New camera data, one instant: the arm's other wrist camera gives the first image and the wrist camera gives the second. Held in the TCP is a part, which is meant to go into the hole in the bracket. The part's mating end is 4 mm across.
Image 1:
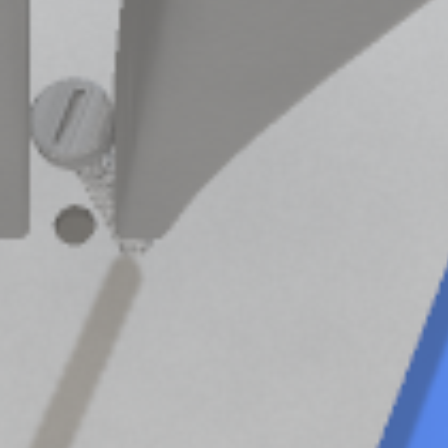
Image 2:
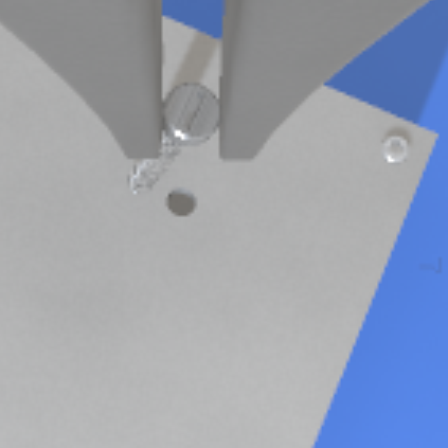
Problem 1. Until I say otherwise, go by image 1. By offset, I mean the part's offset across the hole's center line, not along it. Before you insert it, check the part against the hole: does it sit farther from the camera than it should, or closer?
Closer
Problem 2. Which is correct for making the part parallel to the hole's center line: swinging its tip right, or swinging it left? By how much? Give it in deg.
9 degrees left
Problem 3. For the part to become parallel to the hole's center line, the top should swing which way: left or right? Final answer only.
Right
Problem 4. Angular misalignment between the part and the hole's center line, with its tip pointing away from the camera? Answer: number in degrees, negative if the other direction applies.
-1
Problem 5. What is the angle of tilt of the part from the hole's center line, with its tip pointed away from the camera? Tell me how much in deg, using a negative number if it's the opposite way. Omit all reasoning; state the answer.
-1
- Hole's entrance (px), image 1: [74, 225]
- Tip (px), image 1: [135, 240]
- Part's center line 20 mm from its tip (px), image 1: [98, 170]
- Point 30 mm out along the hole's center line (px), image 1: [58, 112]
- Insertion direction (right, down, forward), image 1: [0.08, 0.18, 0.98]
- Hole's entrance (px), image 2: [181, 201]
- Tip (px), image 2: [139, 181]
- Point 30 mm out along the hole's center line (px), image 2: [199, 137]
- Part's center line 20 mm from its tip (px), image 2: [169, 141]
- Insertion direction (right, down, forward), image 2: [-0.07, 0.18, 0.98]
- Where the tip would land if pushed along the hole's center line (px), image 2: [139, 184]
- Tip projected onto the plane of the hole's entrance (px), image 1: [135, 245]
